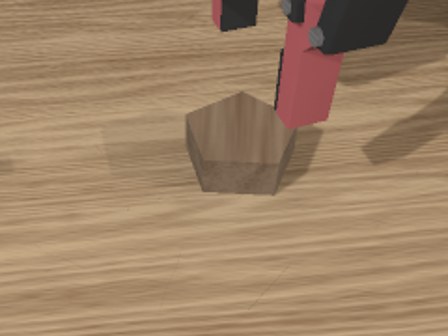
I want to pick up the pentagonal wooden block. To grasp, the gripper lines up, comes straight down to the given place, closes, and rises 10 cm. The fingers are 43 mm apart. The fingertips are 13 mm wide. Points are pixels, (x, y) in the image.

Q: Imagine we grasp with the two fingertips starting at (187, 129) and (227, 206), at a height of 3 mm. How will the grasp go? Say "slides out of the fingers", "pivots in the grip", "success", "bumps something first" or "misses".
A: success
